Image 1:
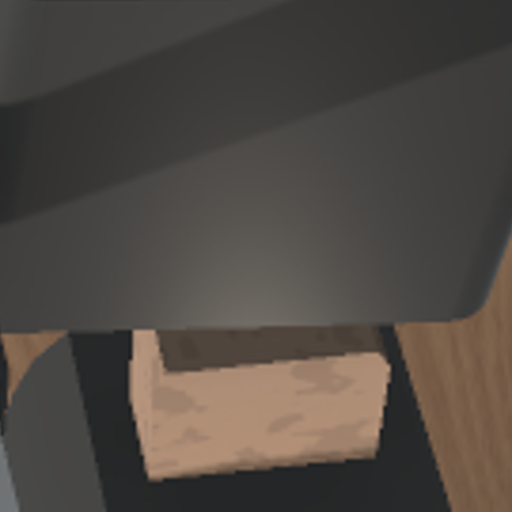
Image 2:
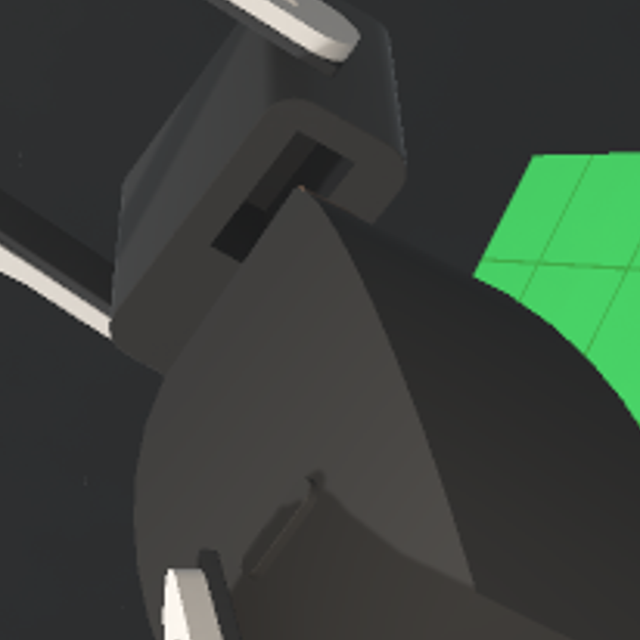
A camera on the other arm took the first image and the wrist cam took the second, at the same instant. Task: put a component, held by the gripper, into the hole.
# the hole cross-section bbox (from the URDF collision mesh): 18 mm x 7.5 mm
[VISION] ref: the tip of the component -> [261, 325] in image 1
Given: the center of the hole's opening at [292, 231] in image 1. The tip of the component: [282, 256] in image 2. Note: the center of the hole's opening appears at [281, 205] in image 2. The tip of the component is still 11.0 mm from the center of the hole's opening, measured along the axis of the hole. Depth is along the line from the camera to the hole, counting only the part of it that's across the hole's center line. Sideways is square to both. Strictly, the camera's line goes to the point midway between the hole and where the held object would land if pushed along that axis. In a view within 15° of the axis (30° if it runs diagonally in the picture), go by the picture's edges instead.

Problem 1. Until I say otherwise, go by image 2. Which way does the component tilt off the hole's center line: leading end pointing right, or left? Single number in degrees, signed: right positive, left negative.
-9
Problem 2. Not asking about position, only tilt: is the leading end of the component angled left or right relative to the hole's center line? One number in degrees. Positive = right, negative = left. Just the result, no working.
-9
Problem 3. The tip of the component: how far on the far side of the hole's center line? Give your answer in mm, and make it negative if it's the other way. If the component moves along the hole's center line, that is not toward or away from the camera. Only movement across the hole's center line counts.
0.3
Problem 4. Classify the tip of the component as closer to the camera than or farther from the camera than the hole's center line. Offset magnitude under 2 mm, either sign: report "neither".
neither
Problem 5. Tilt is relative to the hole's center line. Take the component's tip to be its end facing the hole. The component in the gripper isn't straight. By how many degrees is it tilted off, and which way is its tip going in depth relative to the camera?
4°, tip away from the camera
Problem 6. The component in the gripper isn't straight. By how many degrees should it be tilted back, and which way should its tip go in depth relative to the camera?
4°, tip toward the camera
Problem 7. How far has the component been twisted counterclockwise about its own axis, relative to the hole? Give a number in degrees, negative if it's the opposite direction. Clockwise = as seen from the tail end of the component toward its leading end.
0
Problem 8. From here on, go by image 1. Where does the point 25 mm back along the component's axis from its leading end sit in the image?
[244, 486]
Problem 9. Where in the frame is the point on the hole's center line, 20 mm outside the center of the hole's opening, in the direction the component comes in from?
[244, 398]
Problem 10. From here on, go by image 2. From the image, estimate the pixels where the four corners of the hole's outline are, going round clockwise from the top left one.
[297, 130], [355, 163], [266, 277], [209, 245]
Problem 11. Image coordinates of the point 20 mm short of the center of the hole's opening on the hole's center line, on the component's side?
[284, 298]
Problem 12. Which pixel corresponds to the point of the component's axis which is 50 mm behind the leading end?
[386, 512]
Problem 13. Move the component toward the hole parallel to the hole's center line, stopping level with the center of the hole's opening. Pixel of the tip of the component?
[280, 207]
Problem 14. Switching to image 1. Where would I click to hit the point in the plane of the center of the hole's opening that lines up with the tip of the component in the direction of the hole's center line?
[288, 230]
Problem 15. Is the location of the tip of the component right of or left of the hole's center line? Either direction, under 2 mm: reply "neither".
neither
